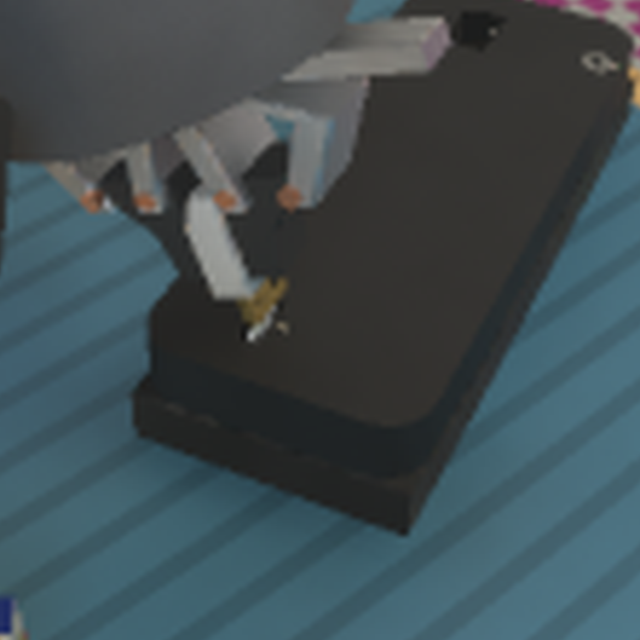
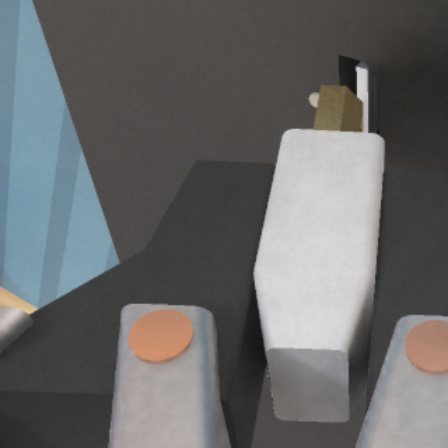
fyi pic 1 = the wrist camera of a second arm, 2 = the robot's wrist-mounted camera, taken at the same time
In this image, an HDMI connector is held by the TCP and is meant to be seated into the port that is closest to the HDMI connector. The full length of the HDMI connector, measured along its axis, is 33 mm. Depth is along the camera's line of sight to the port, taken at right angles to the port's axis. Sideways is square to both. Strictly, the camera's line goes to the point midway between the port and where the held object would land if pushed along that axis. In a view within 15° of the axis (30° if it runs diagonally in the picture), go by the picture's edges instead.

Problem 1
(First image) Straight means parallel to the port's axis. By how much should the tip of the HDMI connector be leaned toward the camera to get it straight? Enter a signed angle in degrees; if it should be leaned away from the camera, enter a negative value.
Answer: -10°
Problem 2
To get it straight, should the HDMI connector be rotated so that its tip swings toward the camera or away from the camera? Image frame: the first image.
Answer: Away from the camera
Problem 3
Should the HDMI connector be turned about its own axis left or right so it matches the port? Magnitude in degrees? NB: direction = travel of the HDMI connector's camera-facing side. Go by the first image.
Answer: 1 deg right
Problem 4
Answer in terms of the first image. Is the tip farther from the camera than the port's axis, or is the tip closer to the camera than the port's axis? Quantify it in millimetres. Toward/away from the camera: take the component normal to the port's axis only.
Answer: 0.6 mm farther
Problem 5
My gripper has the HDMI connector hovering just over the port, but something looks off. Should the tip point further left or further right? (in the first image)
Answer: Further left.
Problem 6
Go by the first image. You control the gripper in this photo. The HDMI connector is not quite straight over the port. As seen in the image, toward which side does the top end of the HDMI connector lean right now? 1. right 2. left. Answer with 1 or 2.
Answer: 2
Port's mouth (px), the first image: (260, 320)
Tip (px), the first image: (264, 307)
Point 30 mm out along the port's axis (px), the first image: (258, 214)
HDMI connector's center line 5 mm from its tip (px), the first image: (257, 289)
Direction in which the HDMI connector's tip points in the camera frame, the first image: [0.33, 0.75, 0.58]
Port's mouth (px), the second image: (359, 111)
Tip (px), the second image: (343, 133)
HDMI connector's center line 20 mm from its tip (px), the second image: (325, 271)
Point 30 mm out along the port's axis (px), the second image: (219, 305)
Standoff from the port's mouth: 3.4 mm
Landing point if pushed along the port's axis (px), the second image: (355, 116)
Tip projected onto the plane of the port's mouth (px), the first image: (264, 318)
